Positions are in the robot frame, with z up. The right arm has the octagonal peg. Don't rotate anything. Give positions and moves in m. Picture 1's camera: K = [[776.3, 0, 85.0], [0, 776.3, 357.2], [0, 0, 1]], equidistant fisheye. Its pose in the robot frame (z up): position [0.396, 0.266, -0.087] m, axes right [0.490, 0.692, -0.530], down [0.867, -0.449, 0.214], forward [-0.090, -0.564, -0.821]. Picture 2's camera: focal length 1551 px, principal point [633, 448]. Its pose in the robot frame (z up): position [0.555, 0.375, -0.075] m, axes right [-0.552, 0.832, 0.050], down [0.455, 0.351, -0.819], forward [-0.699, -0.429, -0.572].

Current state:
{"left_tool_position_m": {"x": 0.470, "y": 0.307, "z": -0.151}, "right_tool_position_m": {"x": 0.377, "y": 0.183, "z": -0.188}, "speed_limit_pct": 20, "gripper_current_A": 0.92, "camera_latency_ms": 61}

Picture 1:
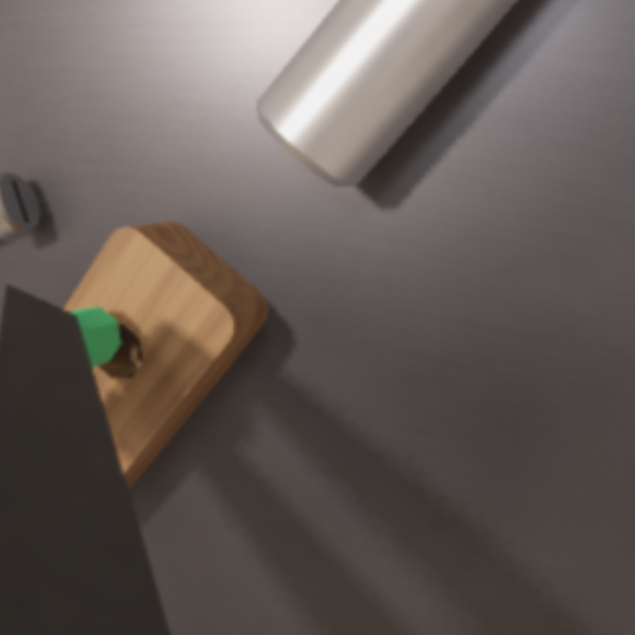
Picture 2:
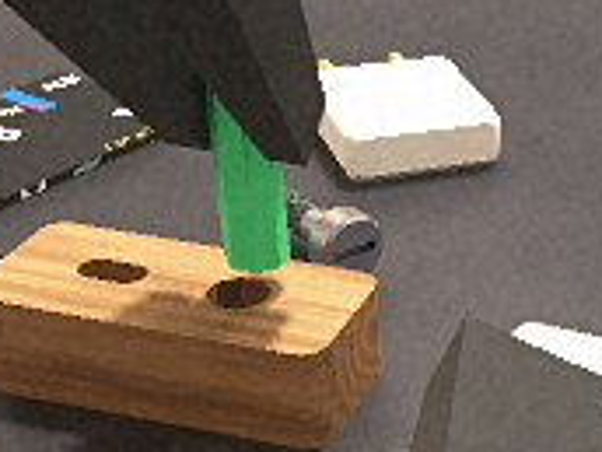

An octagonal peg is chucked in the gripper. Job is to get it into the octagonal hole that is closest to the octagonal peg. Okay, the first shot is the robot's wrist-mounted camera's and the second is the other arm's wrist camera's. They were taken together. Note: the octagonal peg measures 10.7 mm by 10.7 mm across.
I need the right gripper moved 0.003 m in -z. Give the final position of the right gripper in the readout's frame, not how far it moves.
{"x": 0.377, "y": 0.183, "z": -0.191}
